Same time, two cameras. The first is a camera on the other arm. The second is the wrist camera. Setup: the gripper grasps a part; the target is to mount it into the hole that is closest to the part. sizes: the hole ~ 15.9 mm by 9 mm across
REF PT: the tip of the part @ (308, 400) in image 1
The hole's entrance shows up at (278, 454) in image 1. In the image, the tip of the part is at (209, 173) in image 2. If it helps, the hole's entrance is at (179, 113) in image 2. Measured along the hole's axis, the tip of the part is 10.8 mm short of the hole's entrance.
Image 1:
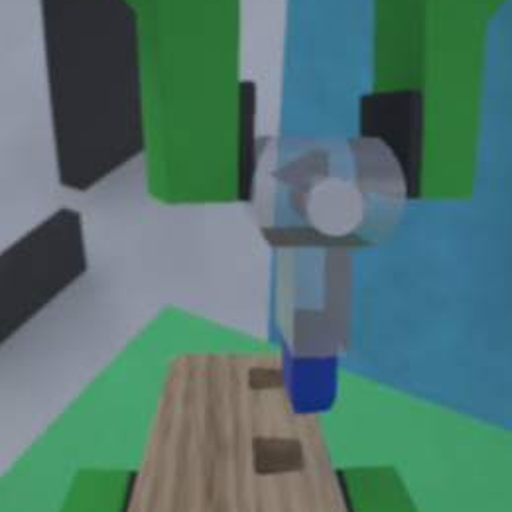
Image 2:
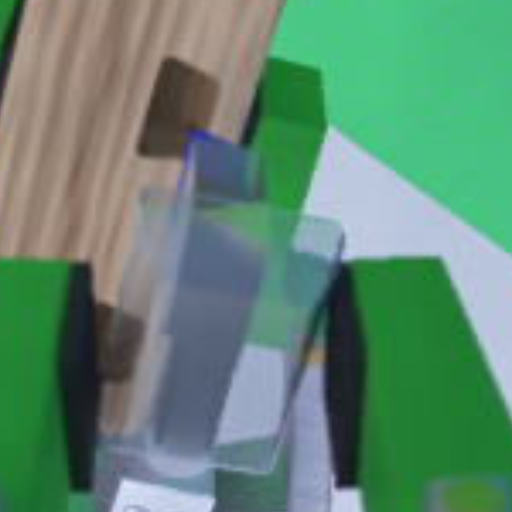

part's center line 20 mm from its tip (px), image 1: (310, 282)
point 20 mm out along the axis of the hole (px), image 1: (279, 344)
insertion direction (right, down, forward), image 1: [-0.02, 0.97, 0.24]
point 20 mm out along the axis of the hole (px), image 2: (178, 185)
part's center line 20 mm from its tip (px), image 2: (210, 257)
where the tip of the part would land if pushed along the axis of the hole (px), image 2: (208, 136)
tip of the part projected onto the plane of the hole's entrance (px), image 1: (307, 459)
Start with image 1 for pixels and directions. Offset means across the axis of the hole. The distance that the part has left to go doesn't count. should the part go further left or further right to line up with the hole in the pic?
further left
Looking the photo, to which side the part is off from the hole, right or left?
Right
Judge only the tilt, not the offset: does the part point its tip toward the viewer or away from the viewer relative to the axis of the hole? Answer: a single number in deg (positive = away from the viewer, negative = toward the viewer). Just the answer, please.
1
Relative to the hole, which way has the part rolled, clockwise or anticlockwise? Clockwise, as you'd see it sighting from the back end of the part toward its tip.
anticlockwise
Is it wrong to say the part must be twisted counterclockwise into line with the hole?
Yes
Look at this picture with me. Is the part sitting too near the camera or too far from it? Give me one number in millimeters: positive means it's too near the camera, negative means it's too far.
+1.8 mm
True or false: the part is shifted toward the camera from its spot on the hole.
True
